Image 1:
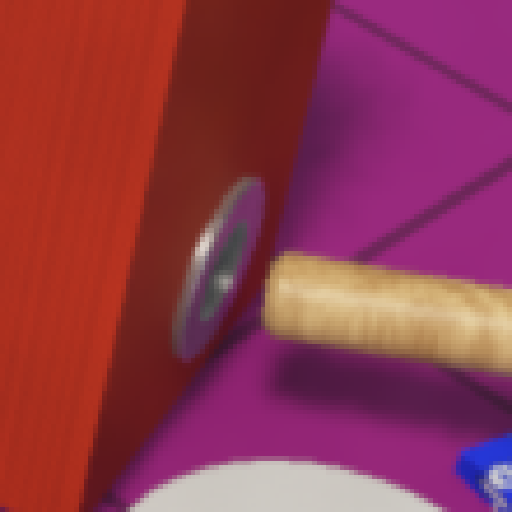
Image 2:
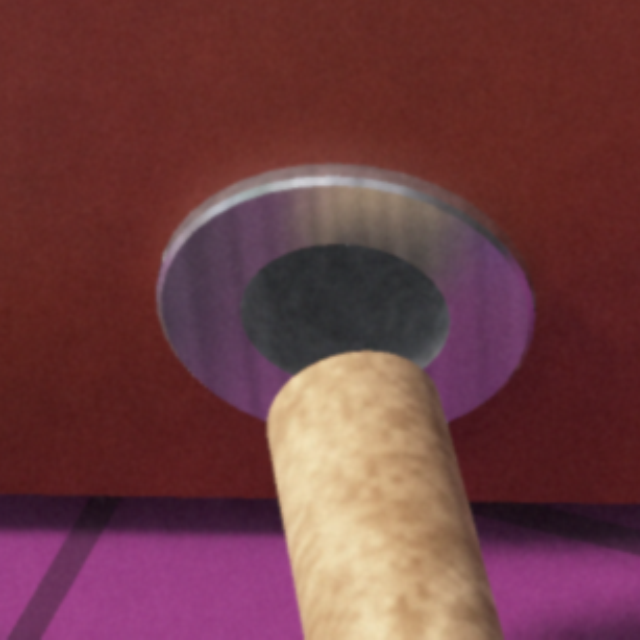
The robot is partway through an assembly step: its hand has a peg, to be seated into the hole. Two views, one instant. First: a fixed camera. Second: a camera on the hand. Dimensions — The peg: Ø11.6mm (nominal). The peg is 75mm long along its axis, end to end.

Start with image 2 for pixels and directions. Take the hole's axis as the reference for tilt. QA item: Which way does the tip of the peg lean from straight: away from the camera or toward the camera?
The tip leans 6.7° away from the camera.

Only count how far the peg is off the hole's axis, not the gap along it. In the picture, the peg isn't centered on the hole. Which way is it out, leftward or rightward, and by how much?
Rightward, 1 mm

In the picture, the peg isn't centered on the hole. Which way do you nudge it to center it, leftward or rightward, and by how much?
Leftward, 1 mm

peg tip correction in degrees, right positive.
13.3

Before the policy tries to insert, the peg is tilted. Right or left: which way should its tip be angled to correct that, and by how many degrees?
Right, 13.3 degrees

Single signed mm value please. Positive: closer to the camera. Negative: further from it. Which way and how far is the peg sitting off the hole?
-1

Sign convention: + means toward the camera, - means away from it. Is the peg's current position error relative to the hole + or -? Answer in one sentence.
The error is -.

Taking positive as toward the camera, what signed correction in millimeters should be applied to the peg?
+1 mm
